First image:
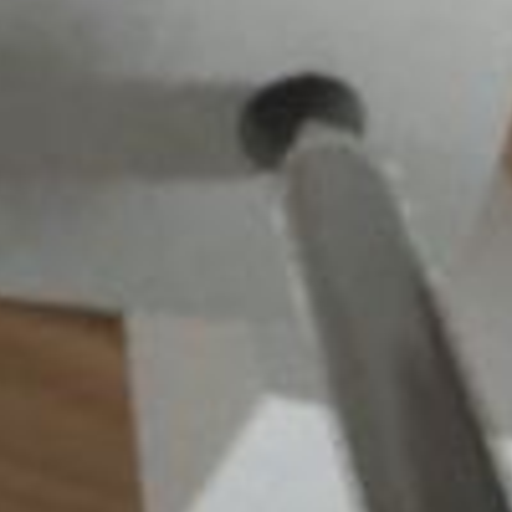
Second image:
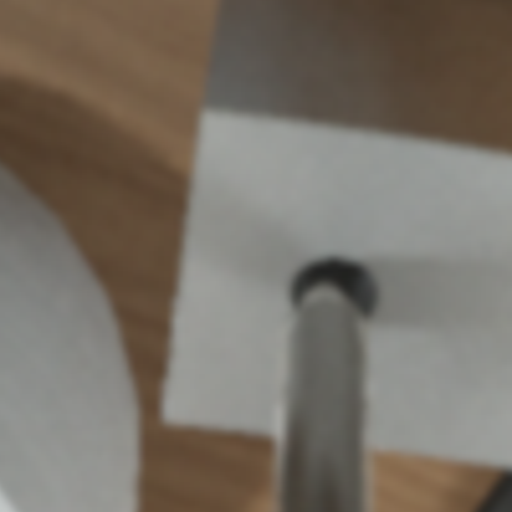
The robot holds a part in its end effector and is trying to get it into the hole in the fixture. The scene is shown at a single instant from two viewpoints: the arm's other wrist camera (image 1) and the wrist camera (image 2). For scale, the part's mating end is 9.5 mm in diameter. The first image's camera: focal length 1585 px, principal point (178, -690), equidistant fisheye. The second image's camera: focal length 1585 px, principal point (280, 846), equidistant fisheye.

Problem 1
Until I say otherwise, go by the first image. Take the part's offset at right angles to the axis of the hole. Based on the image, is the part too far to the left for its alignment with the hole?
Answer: No
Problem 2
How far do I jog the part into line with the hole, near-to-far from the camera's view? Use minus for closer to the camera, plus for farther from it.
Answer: -0.8 mm
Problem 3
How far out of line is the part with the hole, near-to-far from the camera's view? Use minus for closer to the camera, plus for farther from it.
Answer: +0.8 mm
